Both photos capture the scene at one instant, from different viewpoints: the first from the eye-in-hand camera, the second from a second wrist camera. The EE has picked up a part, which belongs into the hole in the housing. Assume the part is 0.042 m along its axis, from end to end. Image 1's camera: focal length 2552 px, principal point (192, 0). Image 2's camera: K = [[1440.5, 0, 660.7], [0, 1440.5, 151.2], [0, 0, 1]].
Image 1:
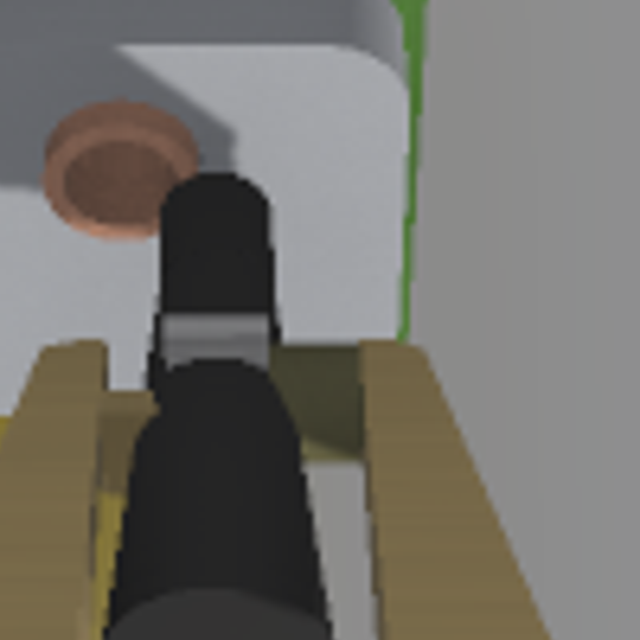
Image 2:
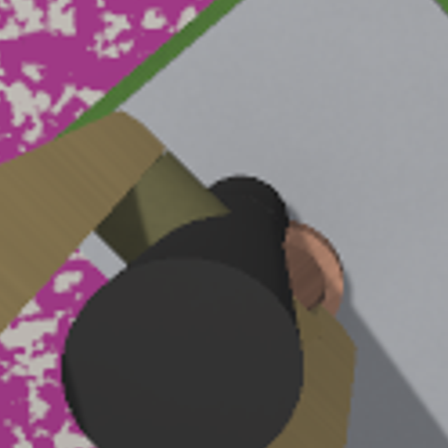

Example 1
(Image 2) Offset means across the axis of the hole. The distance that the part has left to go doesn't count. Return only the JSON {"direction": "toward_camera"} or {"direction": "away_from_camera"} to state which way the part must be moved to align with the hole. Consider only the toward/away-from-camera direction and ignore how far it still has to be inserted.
{"direction": "away_from_camera"}
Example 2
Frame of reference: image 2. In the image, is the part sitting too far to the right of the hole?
No
